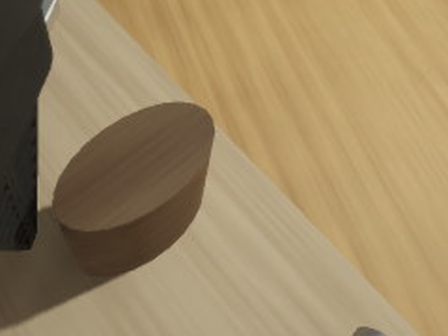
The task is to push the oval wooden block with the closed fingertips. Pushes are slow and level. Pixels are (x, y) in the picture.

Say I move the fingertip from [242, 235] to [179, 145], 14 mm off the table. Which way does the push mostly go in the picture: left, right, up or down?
up

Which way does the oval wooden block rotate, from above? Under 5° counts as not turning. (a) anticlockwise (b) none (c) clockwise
a
